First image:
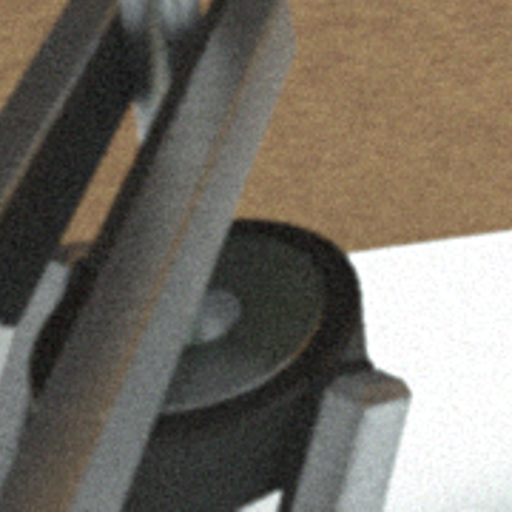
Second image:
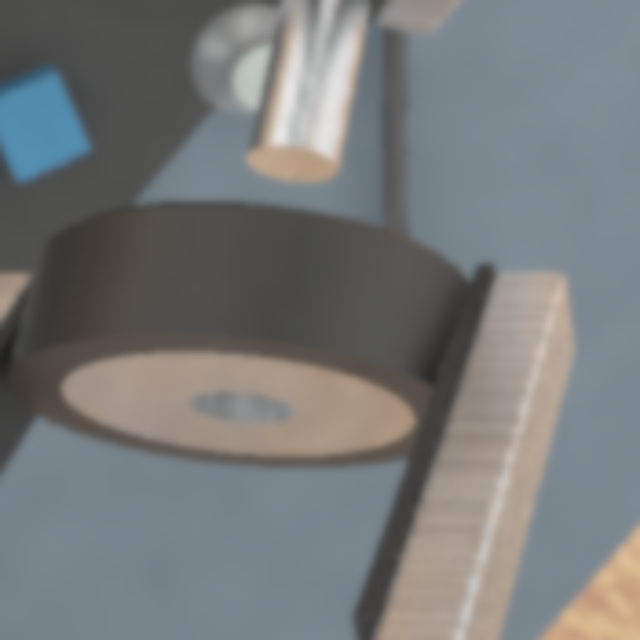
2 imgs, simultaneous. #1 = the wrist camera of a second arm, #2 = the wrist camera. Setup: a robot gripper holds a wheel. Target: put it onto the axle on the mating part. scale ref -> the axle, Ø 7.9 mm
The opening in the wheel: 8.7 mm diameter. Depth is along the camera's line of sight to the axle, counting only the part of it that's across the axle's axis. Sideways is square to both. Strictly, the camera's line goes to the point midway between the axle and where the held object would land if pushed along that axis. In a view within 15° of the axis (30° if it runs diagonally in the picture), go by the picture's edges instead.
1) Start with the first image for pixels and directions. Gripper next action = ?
It's lined up and straight, so push it straight on.
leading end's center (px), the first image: (199,316)
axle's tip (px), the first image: (190,235)
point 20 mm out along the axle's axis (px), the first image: (209,379)
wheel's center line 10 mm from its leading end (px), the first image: (209,386)
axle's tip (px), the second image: (292,163)
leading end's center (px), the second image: (268,280)
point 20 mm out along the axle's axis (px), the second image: (248,382)
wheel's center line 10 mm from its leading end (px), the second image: (245,394)
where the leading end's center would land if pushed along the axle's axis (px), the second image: (291,163)
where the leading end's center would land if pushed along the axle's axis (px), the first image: (189,235)
